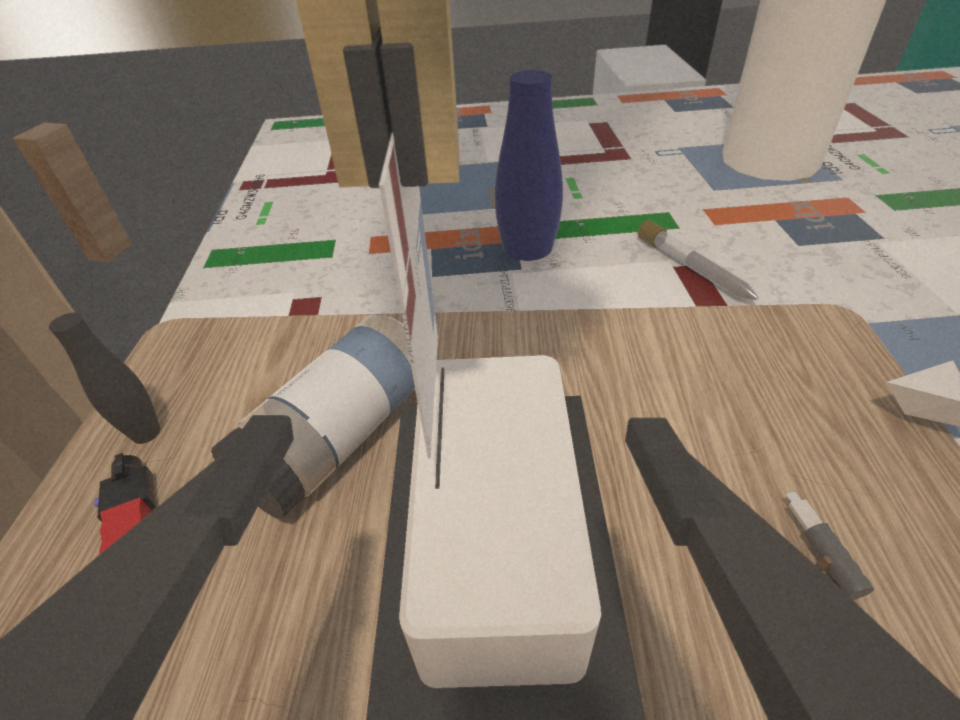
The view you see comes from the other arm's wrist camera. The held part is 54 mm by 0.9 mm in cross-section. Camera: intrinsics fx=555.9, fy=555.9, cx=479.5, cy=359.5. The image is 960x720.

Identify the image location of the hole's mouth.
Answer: (440, 422)
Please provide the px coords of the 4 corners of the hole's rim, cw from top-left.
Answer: (440, 369), (444, 369), (439, 486), (435, 486)
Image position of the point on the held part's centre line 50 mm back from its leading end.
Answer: (414, 263)
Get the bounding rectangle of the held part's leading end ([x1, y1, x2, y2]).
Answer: [428, 339, 437, 454]
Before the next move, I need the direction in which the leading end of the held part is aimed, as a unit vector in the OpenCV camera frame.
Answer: [0.04, 0.72, 0.69]
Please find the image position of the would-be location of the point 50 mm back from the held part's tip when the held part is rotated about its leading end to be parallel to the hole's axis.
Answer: (414, 263)
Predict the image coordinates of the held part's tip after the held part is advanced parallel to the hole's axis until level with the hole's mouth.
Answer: (438, 423)
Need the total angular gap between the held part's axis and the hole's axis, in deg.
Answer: 0.2°
